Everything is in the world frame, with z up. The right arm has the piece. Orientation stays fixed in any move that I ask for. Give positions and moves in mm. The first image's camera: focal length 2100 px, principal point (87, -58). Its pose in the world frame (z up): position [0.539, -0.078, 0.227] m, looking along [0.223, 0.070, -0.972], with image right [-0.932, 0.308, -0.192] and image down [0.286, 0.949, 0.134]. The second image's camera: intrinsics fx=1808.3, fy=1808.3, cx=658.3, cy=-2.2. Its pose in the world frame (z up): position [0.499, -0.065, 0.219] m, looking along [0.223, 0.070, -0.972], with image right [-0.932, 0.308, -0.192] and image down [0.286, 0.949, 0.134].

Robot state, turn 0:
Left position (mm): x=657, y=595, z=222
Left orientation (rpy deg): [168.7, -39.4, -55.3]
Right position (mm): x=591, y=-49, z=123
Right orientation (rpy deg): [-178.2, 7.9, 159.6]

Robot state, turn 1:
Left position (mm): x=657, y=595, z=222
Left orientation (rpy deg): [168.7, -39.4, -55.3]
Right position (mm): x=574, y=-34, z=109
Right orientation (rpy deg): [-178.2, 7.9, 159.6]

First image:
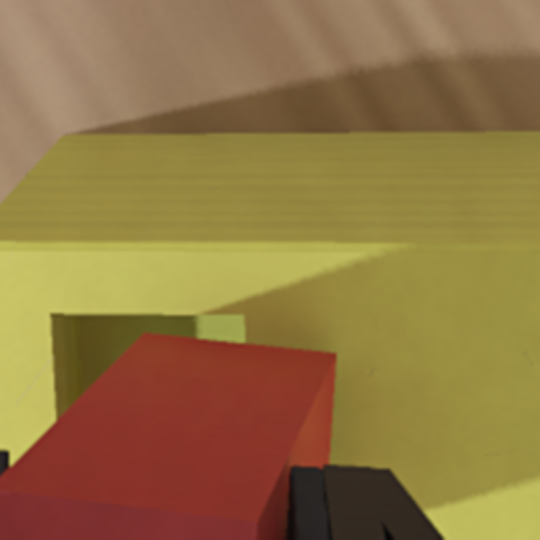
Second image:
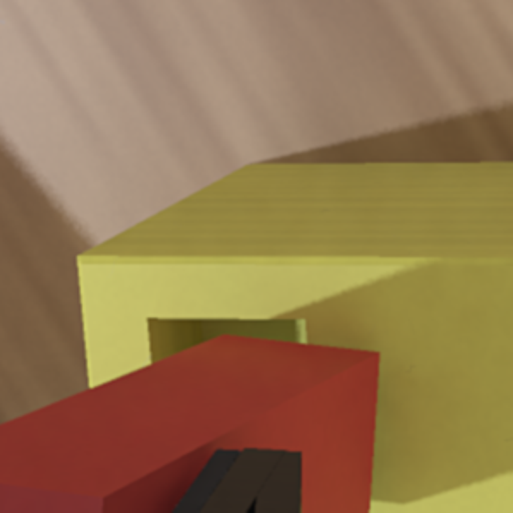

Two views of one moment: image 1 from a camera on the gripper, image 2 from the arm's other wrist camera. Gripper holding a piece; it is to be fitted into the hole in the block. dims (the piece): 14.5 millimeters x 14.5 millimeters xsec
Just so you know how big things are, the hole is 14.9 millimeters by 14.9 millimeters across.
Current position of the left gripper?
x=657, y=595, z=222
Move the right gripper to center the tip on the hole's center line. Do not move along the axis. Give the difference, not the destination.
x=6, y=-3, z=0
